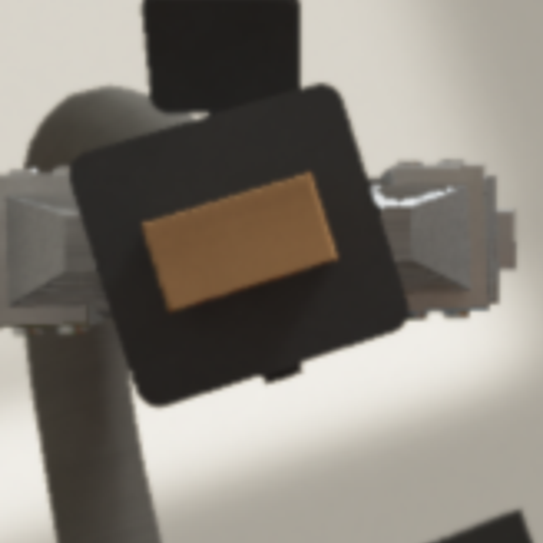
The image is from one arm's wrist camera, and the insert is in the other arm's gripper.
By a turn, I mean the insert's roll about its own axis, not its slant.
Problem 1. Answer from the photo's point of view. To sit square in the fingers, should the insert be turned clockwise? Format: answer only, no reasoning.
yes
